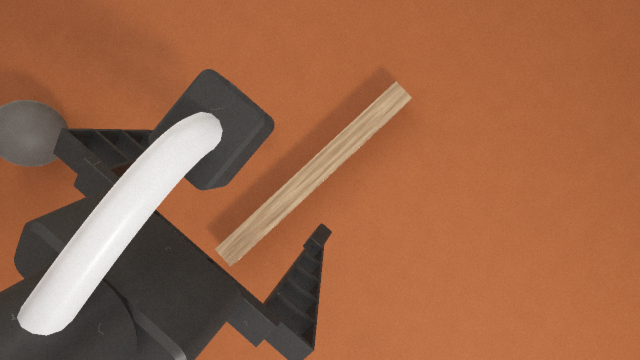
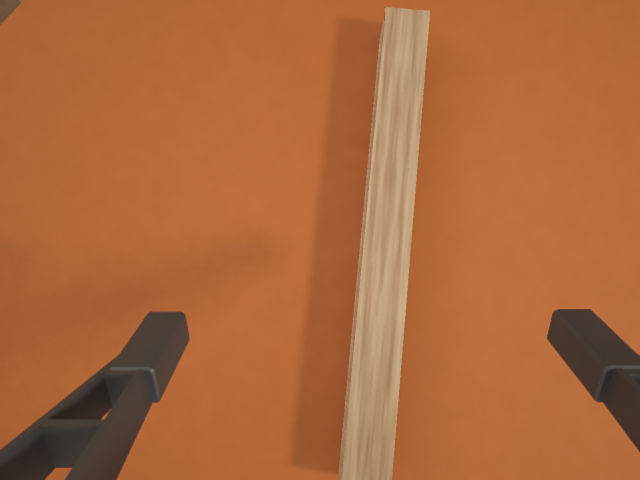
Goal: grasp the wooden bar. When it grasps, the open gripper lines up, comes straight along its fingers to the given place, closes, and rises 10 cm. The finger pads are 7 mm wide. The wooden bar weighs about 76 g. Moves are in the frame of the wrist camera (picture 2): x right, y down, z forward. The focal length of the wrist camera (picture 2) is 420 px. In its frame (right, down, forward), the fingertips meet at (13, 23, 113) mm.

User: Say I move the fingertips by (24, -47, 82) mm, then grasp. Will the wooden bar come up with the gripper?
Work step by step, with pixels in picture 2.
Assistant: Open fingertips: (294, 189) and (503, 186)
Their height above the table: 25 mm
Way in: clear.
The fingers overlap it by 3 mm from their tips.
Width at the pads: 21 mm
Once gripped, the pads press on it about 10° from head-on.
Weight: about 76 g
Center of mass: (384, 243)
The pads can hold that.
Answer: Yes.

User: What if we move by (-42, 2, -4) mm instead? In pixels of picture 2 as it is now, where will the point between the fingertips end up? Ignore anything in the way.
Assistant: (206, 334)

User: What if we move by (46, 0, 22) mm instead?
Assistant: (503, 311)
